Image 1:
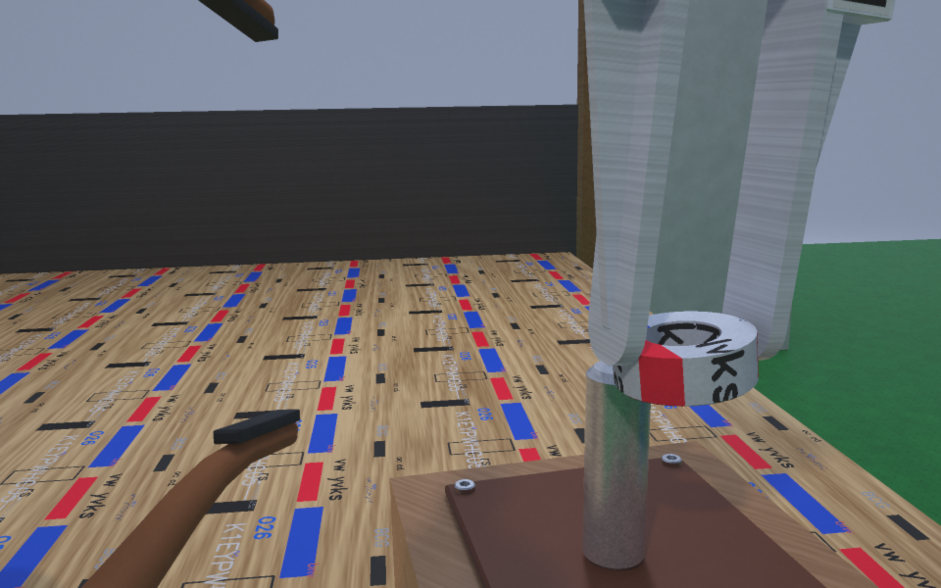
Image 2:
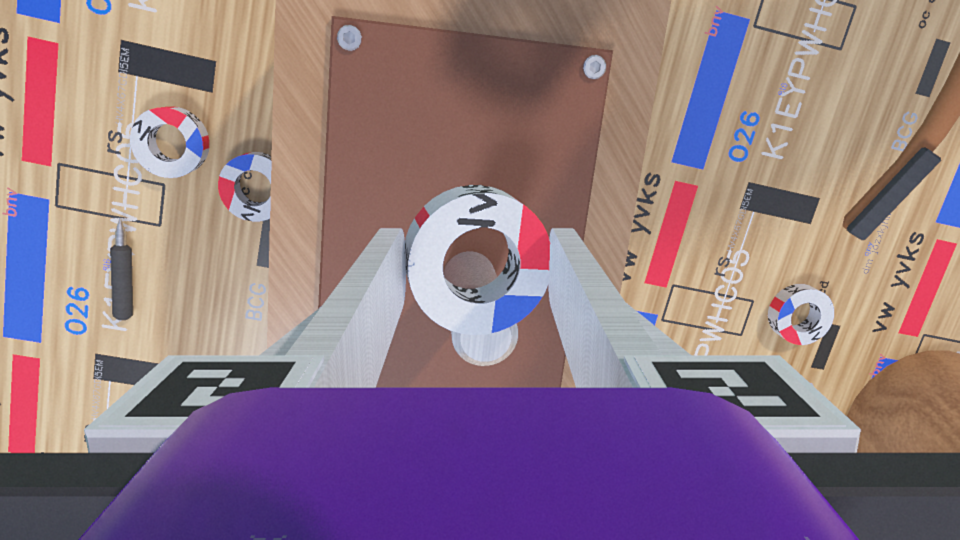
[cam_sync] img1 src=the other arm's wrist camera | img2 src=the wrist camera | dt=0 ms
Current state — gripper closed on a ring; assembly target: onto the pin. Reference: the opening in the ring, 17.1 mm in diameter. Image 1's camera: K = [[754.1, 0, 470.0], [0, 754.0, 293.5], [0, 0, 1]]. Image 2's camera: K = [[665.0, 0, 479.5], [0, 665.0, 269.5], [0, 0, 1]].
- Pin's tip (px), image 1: (618, 366)
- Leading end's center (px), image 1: (684, 377)
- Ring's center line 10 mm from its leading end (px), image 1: (681, 336)
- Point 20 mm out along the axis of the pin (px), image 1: (621, 290)
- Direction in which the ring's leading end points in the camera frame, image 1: [0.13, 0.96, 0.26]
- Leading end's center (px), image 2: (472, 253)
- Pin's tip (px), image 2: (486, 338)
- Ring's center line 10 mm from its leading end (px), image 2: (481, 265)
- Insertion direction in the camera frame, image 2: [-0.09, -0.28, 0.96]
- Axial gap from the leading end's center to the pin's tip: 4 mm
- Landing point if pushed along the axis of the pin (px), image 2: (470, 248)
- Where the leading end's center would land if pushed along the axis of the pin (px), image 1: (683, 394)
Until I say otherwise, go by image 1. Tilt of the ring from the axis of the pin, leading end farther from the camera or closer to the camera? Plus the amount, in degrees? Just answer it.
Farther, 3°
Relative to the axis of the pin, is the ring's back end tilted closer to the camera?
Yes
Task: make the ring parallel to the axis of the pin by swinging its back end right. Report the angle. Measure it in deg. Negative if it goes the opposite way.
6
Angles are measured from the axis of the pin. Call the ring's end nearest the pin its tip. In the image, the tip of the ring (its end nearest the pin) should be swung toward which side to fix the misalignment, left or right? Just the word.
left
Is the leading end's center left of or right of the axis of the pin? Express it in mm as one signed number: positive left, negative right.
-15
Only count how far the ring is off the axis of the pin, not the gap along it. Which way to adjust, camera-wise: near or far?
Far.
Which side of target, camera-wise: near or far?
Near.
